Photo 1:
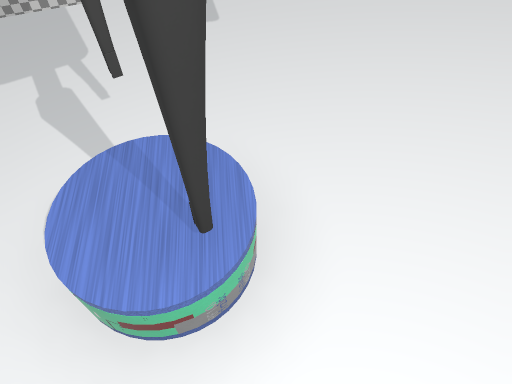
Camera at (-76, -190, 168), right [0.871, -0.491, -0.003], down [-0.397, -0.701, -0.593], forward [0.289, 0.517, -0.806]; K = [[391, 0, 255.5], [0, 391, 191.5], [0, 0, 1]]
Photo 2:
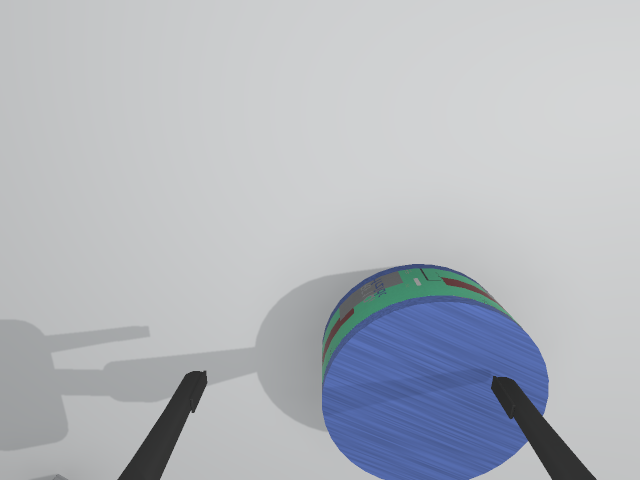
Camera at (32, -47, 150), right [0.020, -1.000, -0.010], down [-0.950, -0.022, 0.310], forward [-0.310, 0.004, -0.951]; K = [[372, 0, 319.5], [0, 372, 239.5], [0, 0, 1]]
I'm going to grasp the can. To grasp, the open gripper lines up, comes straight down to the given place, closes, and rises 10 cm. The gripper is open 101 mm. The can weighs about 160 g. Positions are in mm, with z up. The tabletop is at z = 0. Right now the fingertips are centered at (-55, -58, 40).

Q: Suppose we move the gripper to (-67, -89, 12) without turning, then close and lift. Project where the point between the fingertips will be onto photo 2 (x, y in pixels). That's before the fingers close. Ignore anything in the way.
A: (415, 360)

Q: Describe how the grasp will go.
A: It's held firmly, and lifts cleanly.
